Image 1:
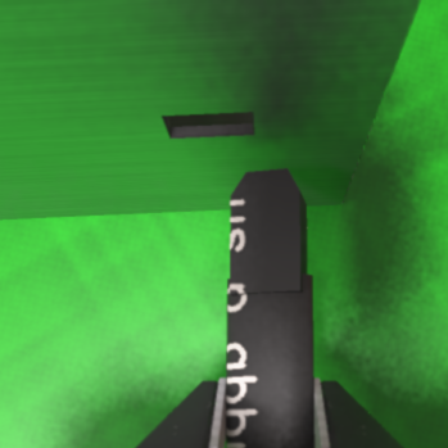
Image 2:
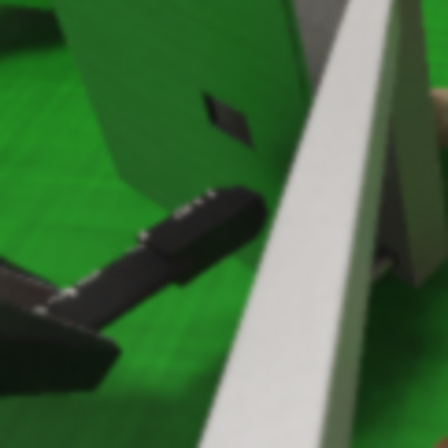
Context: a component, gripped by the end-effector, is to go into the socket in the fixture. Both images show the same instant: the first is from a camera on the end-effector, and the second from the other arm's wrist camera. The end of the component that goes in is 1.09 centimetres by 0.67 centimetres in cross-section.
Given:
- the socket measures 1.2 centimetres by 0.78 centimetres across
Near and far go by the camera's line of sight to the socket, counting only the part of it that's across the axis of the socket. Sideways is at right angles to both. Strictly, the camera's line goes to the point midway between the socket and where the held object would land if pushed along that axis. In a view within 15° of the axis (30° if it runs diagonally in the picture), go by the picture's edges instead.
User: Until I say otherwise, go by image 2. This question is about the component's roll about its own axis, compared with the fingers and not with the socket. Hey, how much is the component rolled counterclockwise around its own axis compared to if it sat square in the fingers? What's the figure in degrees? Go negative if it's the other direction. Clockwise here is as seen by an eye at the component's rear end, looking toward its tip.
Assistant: 12

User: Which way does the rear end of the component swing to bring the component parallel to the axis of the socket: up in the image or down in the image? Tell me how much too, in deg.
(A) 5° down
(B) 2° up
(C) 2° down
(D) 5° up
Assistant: A

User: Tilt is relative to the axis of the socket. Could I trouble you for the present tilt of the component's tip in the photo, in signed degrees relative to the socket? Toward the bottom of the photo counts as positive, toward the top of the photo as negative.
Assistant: +5°

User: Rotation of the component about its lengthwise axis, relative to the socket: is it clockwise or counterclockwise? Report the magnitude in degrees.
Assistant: counterclockwise, 12°

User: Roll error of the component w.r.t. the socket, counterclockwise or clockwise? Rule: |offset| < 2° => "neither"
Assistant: counterclockwise
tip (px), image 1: (269, 175)
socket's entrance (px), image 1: (210, 125)
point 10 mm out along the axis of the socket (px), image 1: (212, 194)
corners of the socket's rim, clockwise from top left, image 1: (163, 116), (251, 112), (252, 134), (171, 138)
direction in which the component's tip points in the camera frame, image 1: [0.00, -0.98, 0.18]
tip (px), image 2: (255, 199)
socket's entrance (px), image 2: (227, 120)
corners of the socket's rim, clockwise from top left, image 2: (201, 91), (245, 115), (254, 149), (211, 124)
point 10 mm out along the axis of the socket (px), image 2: (181, 151)
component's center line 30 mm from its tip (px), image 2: (100, 298)
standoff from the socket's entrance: 3.6 mm
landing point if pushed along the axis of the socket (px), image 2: (271, 187)
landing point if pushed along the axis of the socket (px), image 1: (268, 153)

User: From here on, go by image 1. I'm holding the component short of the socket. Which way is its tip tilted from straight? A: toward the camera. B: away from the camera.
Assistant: B

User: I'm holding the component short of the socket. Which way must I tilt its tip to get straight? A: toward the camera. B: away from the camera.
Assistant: A
